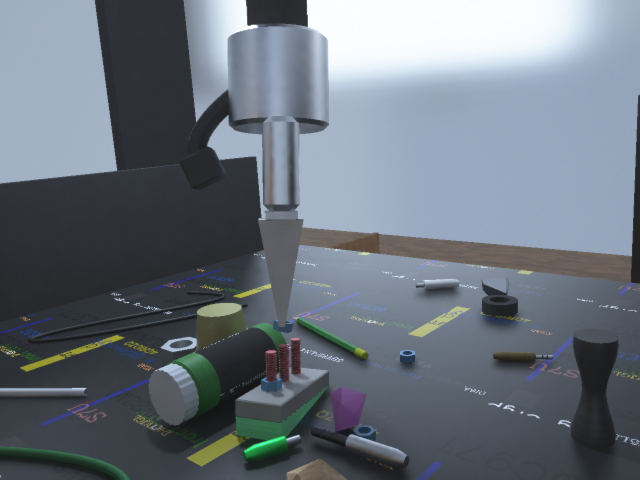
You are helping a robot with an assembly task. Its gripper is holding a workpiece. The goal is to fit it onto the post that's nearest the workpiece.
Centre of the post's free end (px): [283, 345]
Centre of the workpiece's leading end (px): [282, 330]
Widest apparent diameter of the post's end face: 10 px
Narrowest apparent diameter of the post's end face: 2 px
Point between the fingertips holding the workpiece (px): [281, 324]
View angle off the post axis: 77 deg
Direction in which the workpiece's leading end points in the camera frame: [-0.18, 0.98, 0.04]
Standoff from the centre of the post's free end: 0.0101 m
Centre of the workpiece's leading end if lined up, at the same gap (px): [283, 331]
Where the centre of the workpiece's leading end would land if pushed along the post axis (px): [282, 343]
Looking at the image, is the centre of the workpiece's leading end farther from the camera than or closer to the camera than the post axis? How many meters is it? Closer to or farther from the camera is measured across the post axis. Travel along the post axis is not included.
Hard to tell from this view: probably between 0.0050 m closer and 0.0080 m farther. I'd look again from closer, or from another side.
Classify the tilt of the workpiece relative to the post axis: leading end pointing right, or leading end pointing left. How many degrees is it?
11 deg left
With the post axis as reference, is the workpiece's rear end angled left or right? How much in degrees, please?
11 deg right
